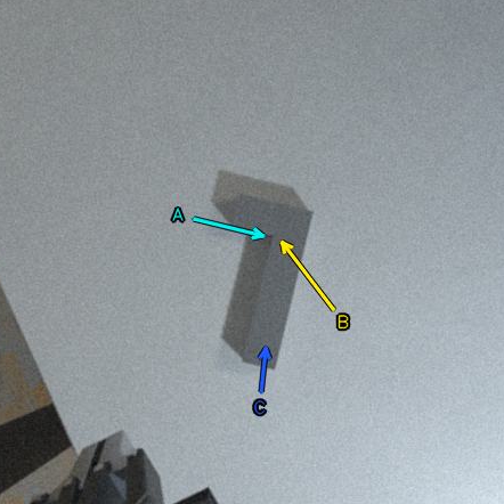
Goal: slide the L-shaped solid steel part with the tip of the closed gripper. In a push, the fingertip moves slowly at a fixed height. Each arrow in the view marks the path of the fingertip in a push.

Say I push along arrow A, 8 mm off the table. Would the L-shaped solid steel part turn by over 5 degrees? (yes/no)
yes
